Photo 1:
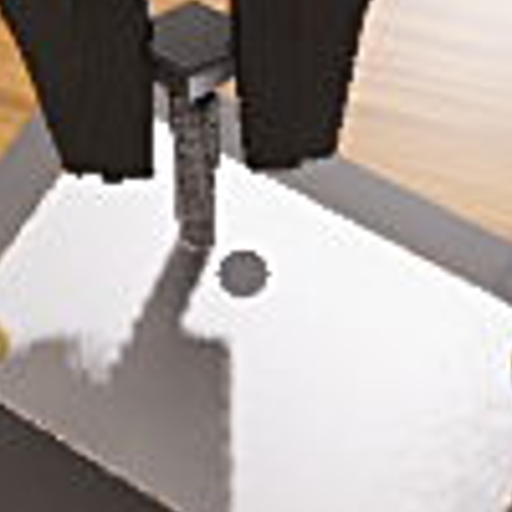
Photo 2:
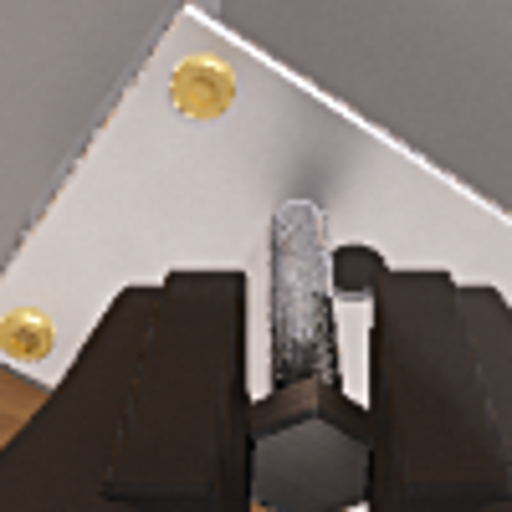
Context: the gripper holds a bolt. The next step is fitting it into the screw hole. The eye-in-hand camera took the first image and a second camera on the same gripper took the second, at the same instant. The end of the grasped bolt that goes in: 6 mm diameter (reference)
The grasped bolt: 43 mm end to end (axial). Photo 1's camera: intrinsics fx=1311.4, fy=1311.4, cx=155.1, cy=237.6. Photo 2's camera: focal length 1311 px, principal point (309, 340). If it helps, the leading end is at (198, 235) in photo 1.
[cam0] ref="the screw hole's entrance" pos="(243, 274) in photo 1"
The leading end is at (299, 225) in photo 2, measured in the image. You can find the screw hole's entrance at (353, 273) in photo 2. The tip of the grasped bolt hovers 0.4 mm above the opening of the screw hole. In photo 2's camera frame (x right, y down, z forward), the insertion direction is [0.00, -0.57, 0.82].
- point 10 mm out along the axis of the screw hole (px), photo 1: (242, 243)
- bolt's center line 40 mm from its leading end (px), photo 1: (191, 53)
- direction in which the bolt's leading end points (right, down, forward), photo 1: [0.05, 0.49, 0.87]
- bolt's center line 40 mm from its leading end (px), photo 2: (308, 446)
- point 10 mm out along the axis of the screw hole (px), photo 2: (356, 327)
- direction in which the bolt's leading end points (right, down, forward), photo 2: [-0.02, -0.49, 0.87]
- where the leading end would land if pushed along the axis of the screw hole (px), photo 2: (299, 222)
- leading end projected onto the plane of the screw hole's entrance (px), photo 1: (198, 236)
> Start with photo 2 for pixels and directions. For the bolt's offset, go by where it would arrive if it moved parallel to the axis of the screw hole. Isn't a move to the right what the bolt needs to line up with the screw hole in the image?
Yes
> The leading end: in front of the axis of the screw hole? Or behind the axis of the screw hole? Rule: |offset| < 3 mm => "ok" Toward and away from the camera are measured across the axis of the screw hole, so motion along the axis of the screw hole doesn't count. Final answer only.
in front
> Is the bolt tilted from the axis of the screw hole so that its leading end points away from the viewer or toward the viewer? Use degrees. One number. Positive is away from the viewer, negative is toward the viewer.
5
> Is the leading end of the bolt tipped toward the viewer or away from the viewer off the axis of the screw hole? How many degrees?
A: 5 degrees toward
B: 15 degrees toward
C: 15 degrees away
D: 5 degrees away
D
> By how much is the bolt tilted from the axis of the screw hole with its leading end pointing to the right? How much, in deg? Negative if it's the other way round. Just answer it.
-2
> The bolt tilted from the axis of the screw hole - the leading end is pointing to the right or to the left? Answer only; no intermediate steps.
left
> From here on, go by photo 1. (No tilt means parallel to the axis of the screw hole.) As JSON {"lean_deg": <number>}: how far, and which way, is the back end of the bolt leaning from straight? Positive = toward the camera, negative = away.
{"lean_deg": -5}
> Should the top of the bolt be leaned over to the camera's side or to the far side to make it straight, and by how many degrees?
To the camera's side, 5 degrees.
